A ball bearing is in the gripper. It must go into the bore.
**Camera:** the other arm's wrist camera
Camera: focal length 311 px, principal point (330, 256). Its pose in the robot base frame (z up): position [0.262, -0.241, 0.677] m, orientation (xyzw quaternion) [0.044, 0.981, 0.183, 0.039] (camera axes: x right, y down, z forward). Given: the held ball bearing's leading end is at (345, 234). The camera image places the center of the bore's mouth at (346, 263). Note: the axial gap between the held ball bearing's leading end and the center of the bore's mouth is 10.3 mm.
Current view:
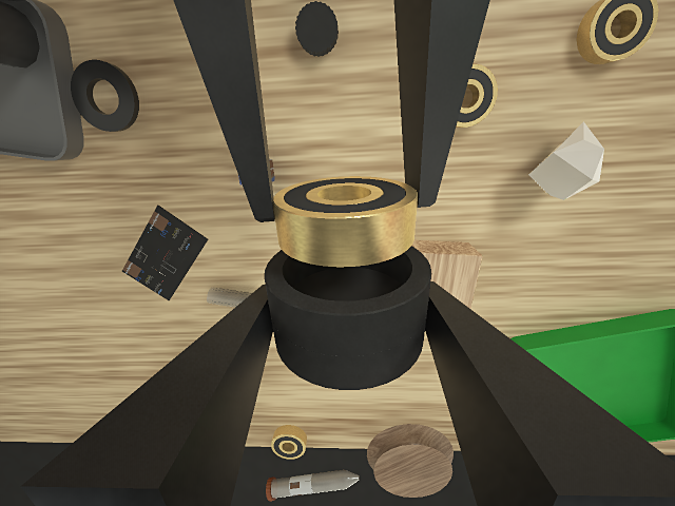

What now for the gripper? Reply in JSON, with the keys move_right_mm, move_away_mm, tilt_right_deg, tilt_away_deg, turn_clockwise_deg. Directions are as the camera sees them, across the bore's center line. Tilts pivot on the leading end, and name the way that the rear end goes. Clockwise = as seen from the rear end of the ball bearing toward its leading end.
{"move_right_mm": 0.0, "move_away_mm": -0.1, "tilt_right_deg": 0, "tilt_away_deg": 0, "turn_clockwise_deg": 0}
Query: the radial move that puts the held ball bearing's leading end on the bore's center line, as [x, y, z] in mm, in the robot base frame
[0.0, 0.0, 0.1]
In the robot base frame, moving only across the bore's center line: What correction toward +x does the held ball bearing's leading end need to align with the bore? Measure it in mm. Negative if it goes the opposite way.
0.0
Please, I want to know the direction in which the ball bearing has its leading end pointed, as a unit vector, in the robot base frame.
[0.06, 0.99, -0.11]
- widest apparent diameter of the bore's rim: 130 px
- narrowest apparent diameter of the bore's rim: 64 px
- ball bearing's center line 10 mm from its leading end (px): (344, 203)
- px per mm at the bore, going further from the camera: 1.5
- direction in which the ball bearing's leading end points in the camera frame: [0.05, 0.89, 0.46]
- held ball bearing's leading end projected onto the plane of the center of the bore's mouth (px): (346, 263)
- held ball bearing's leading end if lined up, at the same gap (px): (345, 234)
